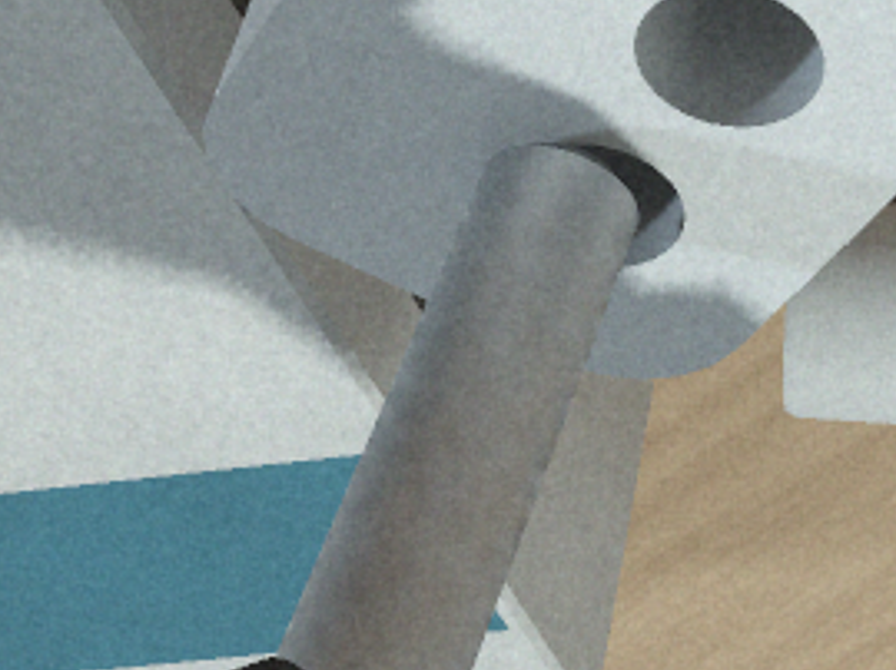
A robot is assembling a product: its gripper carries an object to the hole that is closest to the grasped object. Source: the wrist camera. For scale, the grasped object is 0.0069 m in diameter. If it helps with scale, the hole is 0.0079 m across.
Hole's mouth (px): (595,207)
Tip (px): (569,176)
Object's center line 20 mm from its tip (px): (414,566)
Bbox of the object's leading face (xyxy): [519, 142, 619, 209]
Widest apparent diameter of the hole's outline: 182 px
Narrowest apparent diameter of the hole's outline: 119 px
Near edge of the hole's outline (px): (609,147)
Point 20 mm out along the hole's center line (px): (517,571)
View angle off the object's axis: 55.0 deg
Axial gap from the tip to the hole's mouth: 0.6 mm
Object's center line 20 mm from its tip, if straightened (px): (485,545)
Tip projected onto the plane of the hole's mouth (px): (571,167)
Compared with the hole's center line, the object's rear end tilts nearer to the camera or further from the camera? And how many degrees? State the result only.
Further, 8.1 deg
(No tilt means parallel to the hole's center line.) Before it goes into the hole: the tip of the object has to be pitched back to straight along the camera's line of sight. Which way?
Away from the lens
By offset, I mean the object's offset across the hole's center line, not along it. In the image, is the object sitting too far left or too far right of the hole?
Left
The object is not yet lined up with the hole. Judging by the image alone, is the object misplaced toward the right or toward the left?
Toward the left
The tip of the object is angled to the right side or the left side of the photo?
It is angled to the right side.
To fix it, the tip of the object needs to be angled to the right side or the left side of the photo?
It needs to be angled to the left side.
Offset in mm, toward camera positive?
2.2 mm
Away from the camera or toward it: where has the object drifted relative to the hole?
Toward it
